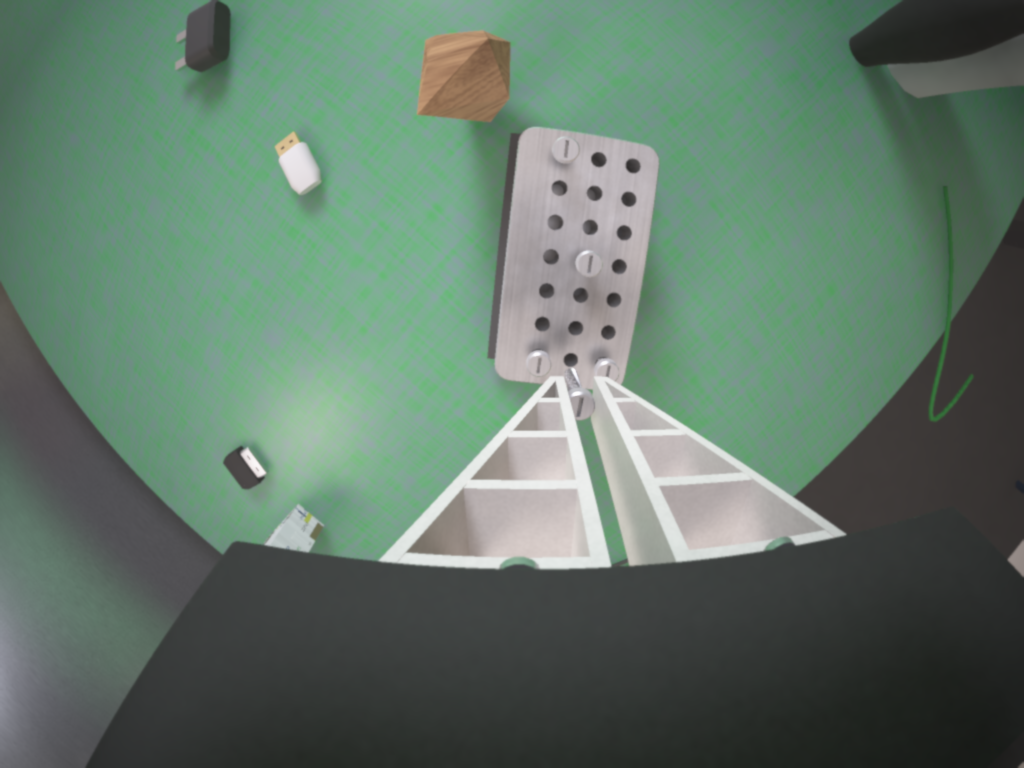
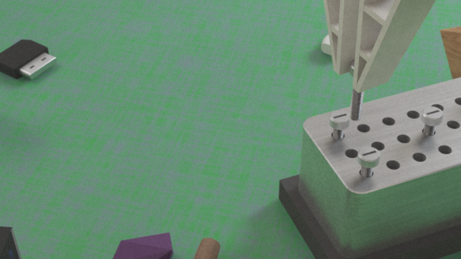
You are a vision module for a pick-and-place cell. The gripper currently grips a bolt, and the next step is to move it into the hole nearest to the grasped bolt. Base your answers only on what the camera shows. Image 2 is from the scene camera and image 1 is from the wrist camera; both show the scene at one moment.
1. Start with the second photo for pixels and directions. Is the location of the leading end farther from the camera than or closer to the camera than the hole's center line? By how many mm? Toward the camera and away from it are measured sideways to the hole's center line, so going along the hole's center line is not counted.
farther, 2.1 mm

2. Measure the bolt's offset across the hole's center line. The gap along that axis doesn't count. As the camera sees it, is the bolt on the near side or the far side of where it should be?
the far side

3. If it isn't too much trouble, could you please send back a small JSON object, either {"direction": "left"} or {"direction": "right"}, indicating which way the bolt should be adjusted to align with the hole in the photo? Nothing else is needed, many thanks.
{"direction": "right"}
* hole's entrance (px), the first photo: [570, 360]
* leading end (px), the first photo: [570, 374]
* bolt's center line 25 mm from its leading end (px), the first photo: [578, 402]
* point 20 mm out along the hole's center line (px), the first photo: [576, 377]
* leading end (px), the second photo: [354, 117]
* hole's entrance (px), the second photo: [351, 153]
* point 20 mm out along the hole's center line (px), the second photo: [356, 119]
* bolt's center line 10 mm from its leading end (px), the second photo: [357, 99]
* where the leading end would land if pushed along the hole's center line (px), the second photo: [350, 150]
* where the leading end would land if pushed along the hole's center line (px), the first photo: [565, 357]
